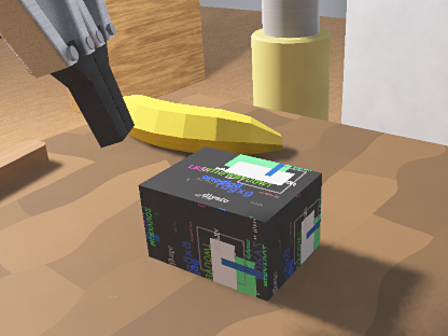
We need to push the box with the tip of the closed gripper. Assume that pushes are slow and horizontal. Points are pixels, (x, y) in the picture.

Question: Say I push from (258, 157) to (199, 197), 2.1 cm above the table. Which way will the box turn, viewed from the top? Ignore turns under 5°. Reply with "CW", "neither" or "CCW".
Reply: CCW
